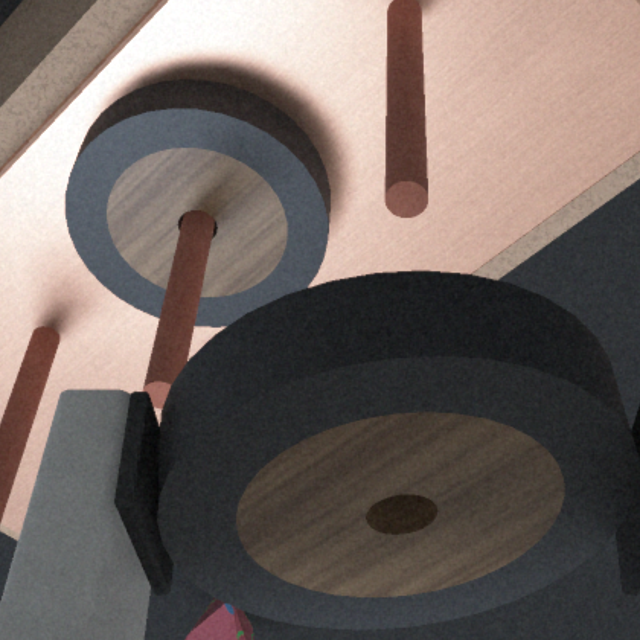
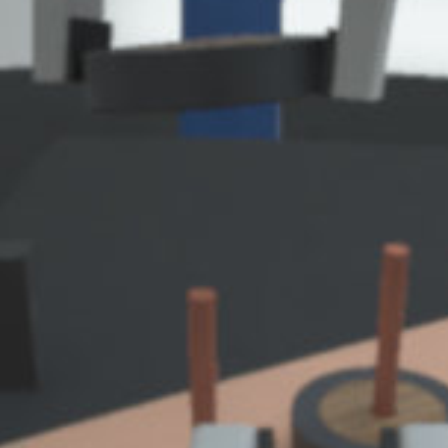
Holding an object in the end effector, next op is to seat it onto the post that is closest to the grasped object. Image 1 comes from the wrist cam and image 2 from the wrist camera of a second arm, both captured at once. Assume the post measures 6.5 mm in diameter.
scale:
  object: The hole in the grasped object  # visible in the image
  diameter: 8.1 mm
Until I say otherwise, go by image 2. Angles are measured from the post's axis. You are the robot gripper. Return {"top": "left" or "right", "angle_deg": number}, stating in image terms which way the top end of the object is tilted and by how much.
{"top": "left", "angle_deg": 3.9}
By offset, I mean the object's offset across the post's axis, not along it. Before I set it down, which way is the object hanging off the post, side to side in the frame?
Right
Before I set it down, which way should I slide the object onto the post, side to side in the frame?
Left
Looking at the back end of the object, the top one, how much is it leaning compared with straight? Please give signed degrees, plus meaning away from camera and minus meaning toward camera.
+9.2°
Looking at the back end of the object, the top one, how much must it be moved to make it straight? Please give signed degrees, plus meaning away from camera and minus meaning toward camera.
-9.2°
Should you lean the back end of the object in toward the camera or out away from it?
toward
